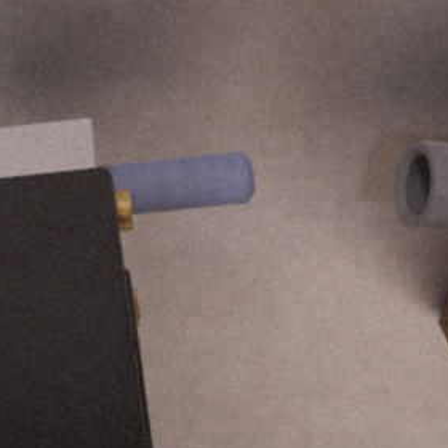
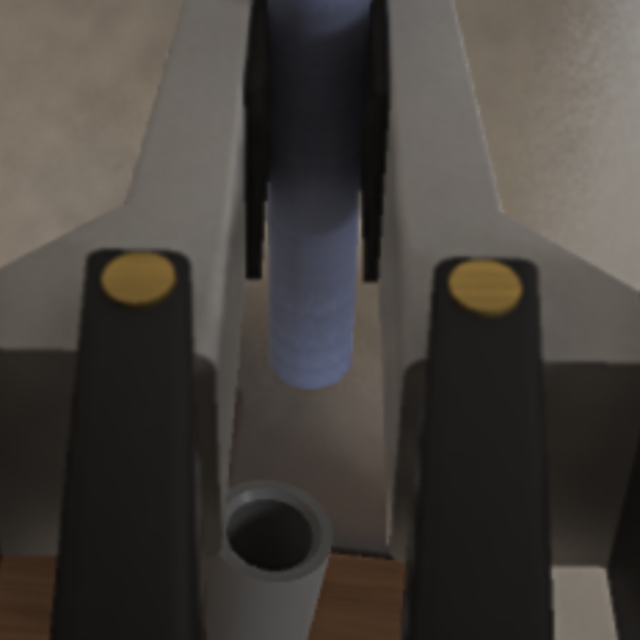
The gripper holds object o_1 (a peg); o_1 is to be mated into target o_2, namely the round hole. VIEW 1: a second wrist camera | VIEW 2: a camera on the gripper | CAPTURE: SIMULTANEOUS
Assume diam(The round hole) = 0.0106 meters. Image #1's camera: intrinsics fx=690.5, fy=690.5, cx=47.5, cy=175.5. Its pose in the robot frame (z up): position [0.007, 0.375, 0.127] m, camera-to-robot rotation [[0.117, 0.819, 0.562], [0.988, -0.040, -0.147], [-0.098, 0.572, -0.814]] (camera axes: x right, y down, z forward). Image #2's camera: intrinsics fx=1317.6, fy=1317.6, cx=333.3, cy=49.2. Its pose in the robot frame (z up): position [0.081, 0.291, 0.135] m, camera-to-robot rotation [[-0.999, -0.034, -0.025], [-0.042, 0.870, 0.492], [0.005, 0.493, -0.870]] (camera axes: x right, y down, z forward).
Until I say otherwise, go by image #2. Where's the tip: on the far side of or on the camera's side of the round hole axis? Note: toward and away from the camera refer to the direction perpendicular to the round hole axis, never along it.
Camera's side
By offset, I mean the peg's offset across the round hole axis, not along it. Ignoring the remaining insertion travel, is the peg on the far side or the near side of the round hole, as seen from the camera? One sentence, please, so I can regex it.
It is on the near side.
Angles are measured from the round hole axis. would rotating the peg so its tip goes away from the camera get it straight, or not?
no
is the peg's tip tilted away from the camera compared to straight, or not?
yes
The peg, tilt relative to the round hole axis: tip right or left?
Right
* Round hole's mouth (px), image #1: (413, 184)
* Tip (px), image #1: (250, 176)
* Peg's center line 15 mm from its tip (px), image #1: (163, 185)
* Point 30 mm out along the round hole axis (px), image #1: (237, 171)
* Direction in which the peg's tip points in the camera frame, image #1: [0.99, -0.10, -0.08]
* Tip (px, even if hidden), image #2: (310, 363)
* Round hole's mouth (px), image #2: (271, 528)
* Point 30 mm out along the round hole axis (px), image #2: (313, 342)
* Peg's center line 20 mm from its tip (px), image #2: (313, 228)
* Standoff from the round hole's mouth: 27.9 mm
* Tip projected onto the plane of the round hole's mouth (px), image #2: (270, 536)
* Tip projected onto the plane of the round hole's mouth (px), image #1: (415, 188)
